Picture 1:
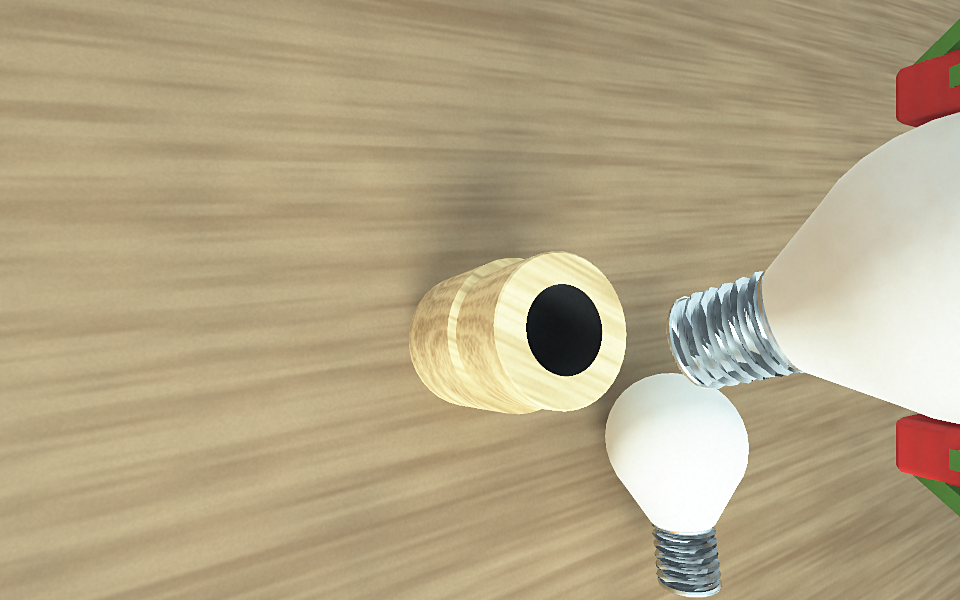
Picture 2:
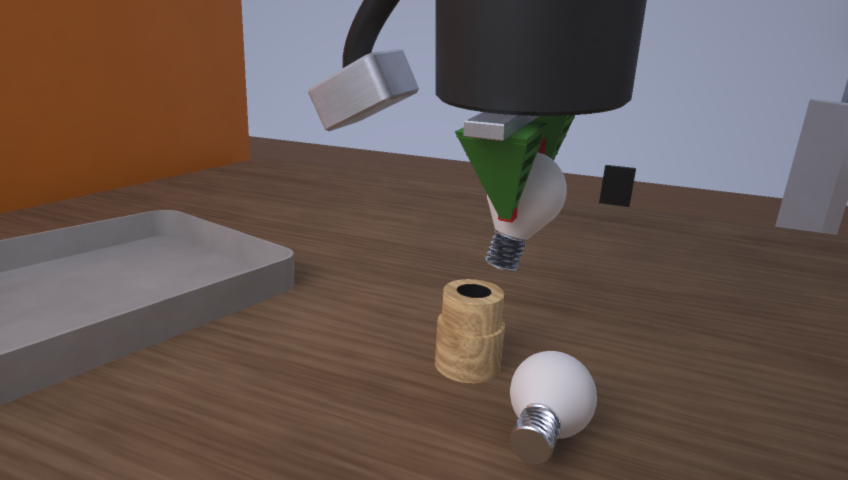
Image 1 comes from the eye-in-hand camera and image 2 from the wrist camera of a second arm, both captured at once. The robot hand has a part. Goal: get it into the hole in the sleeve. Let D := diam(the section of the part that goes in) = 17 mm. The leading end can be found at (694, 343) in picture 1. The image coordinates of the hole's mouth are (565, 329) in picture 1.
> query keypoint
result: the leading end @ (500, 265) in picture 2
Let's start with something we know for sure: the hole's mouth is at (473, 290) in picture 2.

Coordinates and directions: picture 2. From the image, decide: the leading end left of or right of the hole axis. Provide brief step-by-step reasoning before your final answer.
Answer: Leading end at (500, 265), hole at (473, 290)
Gap along the axis ≈ 18.5 mm
Pushed straight in, it lands at (497, 299)
Its miss has a component of 23.9 px right
Scale that way ≈ 1.96 px/mm
Offset = 23.9 / 1.96 = 12.2 mm
So: right
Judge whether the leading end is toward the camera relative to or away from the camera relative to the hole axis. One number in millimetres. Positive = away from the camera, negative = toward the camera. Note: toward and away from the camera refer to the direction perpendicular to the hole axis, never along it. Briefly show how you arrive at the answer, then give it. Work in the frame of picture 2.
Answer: Picture 2: leading end at (500, 265), hole at (473, 290)
Picture 1: leading end at (694, 343), hole at (565, 329)
Let g be the gap along the axis, d the offset away from picture 2's camera, and s the offset to the right in picture 2
s ≈ 12.2 mm
In picture 2 it looks 13.5 mm out along the axis: 0.92 g + 0.4 d - 0.01 s = 13.5
In picture 1 it looks 4.8 mm across the axis (down is positive): -0.96 d - 0.26 s = 4.8
Solving: g = 18.4 mm, d = -8.3 mm
So: -8.3
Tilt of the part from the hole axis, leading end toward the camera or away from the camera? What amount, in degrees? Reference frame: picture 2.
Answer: toward, 7°
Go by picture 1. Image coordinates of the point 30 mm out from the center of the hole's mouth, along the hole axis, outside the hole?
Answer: (686, 316)
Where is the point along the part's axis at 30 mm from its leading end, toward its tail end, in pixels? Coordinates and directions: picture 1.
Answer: (895, 291)
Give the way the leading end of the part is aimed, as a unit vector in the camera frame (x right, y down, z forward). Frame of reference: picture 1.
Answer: [-0.57, 0.29, 0.77]
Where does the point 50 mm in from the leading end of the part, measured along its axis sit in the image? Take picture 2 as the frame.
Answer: (533, 168)
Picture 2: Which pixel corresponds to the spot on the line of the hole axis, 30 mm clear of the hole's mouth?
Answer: (478, 236)
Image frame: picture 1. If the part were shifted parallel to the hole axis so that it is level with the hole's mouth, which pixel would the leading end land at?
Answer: (622, 346)
